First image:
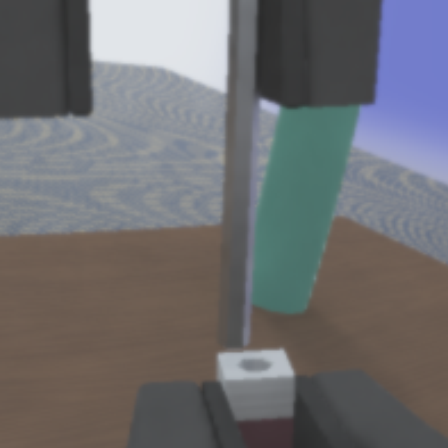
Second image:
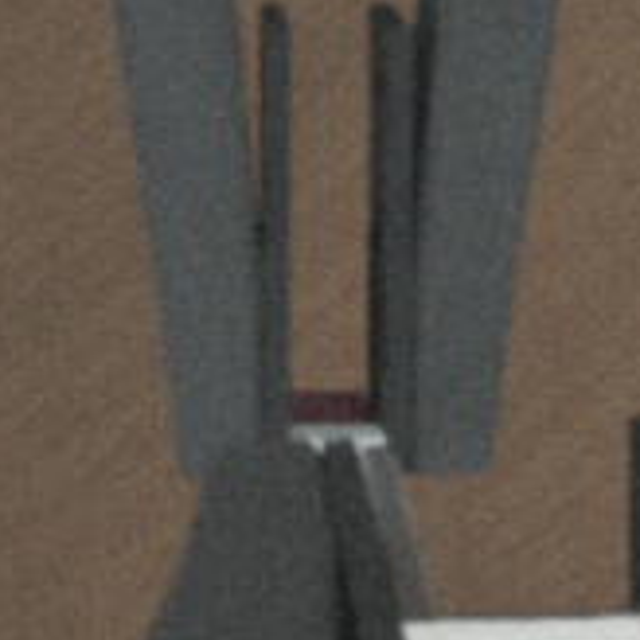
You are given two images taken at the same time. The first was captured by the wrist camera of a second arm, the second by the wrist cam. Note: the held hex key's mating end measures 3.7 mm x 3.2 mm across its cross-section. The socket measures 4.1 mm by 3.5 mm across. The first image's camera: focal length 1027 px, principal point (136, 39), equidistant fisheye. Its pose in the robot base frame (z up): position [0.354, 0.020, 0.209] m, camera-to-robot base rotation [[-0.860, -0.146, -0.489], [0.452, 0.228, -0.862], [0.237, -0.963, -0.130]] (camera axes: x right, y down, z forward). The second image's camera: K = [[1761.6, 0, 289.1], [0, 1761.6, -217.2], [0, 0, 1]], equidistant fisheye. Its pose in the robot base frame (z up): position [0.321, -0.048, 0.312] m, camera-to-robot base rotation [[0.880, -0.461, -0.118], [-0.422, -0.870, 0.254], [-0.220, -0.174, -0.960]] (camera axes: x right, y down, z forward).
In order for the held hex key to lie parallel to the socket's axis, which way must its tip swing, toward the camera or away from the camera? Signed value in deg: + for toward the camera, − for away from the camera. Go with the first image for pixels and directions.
0
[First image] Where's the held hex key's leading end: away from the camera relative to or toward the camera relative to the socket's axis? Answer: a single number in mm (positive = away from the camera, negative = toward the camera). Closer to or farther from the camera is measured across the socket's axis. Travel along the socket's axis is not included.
-3
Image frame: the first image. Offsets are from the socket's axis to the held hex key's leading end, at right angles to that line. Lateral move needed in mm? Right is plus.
3 mm
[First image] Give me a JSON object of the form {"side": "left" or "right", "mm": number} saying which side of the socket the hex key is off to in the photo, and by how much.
{"side": "left", "mm": 3}
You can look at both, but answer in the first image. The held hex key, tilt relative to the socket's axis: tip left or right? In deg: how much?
left, 2°
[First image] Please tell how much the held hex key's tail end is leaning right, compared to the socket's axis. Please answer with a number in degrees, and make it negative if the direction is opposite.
2
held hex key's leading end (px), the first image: (233, 344)
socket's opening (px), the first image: (255, 364)
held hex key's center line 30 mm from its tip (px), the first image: (243, 86)
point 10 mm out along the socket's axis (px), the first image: (256, 286)
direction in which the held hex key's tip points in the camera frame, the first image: [-0.02, 0.99, 0.12]
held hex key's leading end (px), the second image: (375, 463)
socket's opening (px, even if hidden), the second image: (338, 478)
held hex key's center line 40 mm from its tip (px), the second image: (407, 599)
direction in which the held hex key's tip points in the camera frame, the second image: [0.00, 0.16, 0.99]
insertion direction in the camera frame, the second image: [-0.04, 0.16, 0.99]
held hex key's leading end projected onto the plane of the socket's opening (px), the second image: (371, 453)
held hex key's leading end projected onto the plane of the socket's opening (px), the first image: (232, 374)
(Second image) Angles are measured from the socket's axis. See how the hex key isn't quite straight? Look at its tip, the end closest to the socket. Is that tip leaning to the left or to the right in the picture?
Right
